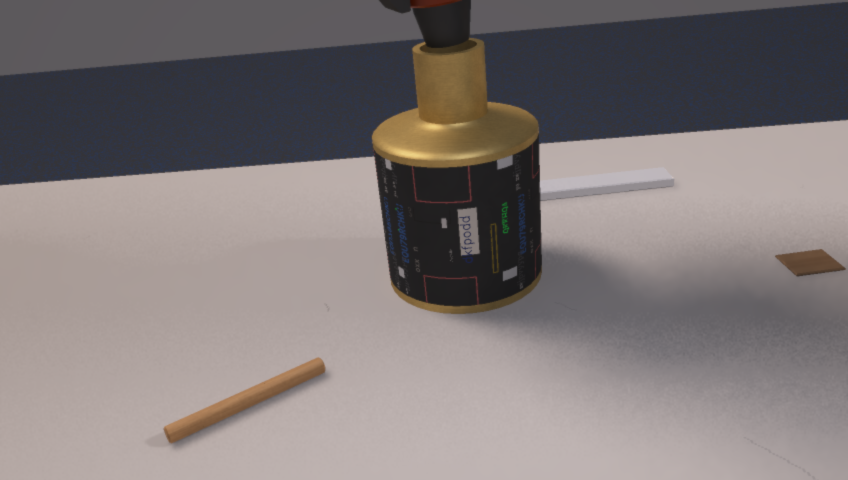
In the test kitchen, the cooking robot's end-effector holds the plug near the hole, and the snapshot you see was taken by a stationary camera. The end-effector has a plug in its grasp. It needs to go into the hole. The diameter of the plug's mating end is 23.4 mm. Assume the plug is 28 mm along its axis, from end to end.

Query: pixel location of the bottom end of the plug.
(447, 40)
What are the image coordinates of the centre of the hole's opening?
(448, 46)
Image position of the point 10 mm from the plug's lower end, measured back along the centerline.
(443, 16)
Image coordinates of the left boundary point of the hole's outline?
(419, 48)
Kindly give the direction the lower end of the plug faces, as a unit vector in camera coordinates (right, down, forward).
[0.18, 0.85, 0.49]
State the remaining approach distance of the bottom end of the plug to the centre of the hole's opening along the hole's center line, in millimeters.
2.1 mm
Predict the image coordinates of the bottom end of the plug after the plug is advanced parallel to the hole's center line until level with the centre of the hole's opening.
(448, 45)
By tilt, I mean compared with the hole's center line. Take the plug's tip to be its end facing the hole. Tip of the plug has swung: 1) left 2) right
2
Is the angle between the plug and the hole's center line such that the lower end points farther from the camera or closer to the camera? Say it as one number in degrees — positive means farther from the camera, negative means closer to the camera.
2
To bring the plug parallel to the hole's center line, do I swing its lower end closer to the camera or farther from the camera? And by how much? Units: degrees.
2° closer
